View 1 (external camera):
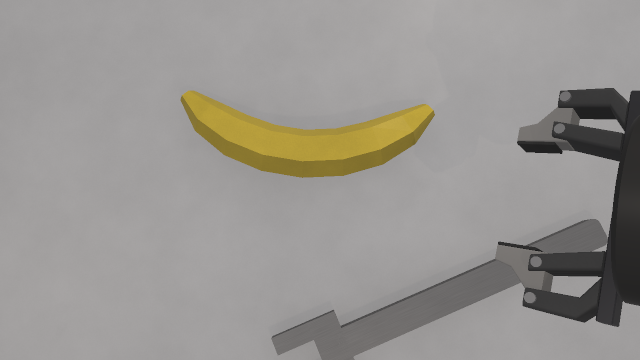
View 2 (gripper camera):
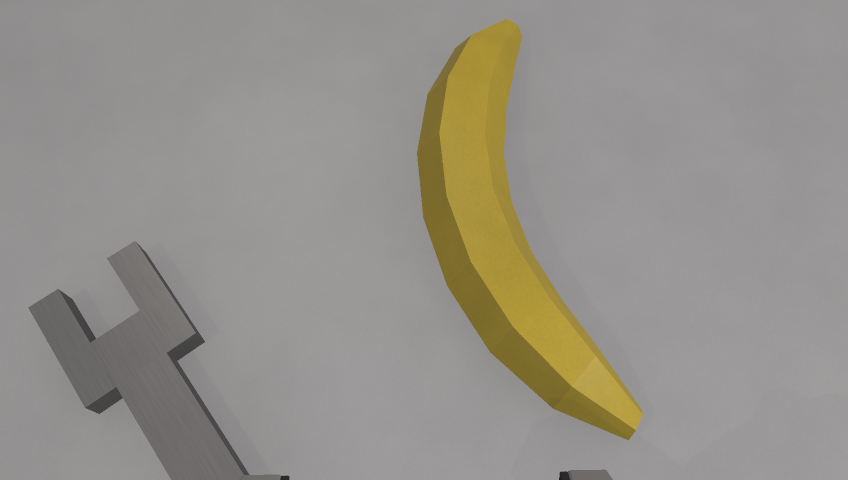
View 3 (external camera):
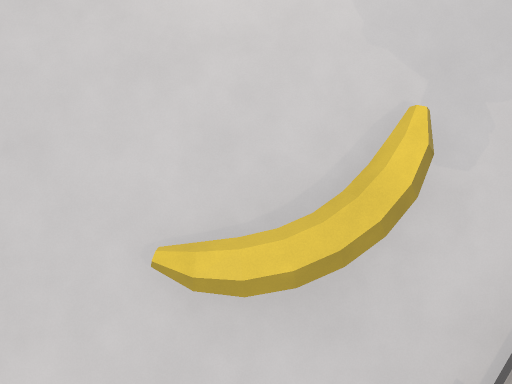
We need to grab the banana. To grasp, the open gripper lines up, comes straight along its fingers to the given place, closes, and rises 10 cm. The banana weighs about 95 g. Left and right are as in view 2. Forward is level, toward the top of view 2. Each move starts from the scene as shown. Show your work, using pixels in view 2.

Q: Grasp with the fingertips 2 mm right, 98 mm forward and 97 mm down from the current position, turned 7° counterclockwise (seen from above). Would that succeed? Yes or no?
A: Open fingertips: [367, 233] and [495, 217]
Their height above the table: 20 mm
Way in: a finger hits the banana at [514, 258].
Answer: No

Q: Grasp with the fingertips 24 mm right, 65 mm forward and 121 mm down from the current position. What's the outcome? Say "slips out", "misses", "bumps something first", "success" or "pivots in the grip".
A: Open fingertips: [428, 335] and [553, 333]
Their height above the table: -4 mm
Way in: a finger hits the banana at [598, 404].
Answer: bumps something first
